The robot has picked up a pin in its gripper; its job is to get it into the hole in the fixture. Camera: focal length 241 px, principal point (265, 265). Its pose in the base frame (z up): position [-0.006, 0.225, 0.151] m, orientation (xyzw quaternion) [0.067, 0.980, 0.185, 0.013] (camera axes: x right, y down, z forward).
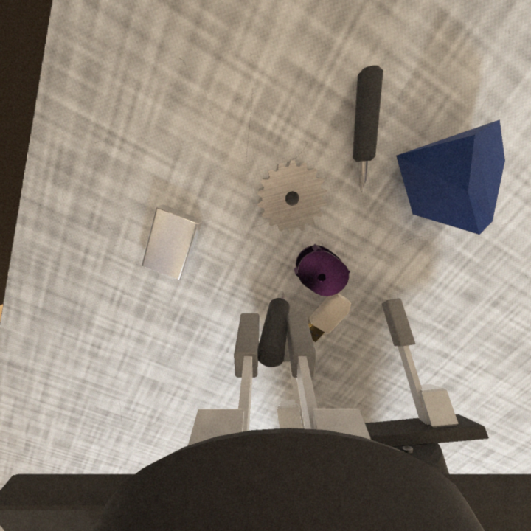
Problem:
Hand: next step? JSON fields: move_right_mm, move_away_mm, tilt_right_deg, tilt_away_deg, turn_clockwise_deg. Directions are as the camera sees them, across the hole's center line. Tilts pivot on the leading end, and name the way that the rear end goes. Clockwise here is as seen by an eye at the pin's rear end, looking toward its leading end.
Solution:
{"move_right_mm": 26.0, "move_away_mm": 0.3, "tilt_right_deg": 9, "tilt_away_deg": 1, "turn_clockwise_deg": 0}

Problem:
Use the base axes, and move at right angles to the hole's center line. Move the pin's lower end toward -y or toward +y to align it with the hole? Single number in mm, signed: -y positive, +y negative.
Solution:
4.8

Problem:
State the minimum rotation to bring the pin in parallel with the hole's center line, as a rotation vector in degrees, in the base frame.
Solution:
[1, -9, 0]

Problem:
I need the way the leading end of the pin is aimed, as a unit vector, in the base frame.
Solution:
[-0.16, -0.01, -0.99]

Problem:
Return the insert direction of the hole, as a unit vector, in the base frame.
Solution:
[0.00, 0.00, -1.00]

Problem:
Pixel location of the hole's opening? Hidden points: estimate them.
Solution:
(321, 277)

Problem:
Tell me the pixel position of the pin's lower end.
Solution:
(282, 290)

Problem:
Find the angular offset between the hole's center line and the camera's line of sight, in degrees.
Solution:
27.4°

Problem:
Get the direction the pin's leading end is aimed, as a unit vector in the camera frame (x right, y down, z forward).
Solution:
[0.15, -0.39, 0.91]

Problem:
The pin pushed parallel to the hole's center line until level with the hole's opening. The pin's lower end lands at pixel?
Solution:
(282, 289)
